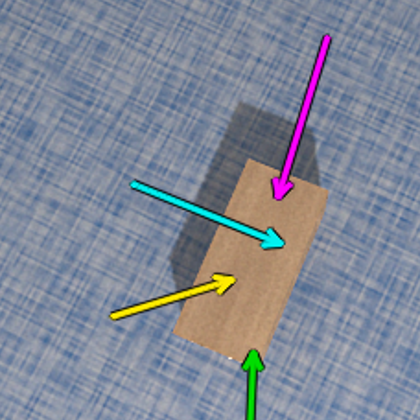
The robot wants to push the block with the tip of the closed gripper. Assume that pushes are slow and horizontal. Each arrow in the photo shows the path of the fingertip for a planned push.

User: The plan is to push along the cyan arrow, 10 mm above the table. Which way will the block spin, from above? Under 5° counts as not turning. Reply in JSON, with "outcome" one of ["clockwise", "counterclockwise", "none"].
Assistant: {"outcome": "clockwise"}
